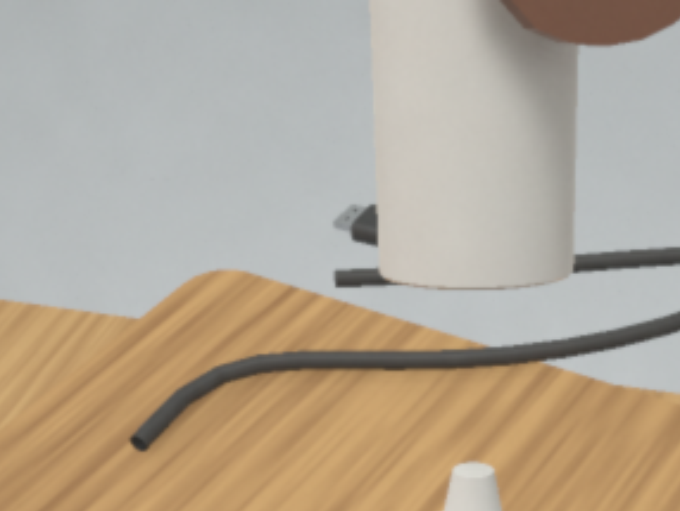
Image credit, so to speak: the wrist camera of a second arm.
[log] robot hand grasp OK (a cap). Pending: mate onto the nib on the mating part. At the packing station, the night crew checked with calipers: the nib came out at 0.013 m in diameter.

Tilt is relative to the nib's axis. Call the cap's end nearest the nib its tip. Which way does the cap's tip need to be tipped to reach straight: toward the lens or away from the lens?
Away from the lens, by 3°.
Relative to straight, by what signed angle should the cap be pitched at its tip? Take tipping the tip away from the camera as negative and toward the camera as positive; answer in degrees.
-3°
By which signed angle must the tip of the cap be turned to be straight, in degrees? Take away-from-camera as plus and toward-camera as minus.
+3°
